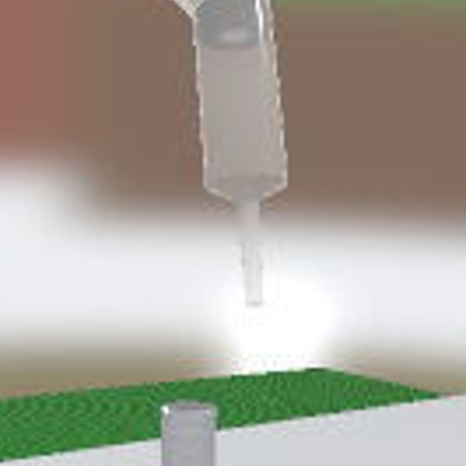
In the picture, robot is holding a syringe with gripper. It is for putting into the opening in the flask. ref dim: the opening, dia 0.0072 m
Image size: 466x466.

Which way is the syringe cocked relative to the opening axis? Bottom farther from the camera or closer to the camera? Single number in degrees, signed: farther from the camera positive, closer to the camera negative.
-12.4
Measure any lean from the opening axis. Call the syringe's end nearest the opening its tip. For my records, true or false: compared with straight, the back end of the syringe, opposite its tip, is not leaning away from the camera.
False
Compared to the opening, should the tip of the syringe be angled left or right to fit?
Left.
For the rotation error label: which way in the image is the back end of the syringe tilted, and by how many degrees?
Left, 4.8°
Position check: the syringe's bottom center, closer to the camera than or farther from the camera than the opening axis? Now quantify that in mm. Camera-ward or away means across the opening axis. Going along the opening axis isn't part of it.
Hard to tell from this view: probably between 15 mm closer and 1 mm closer. I'd look again from closer, or from another side.
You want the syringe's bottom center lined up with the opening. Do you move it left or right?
left
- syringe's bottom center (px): x=254, y=304
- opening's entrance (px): x=188, y=406
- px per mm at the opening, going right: 5.4
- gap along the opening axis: 20 mm
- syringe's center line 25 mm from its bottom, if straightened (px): x=258, y=165
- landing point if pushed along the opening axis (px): x=251, y=411
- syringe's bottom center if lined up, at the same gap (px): x=191, y=301
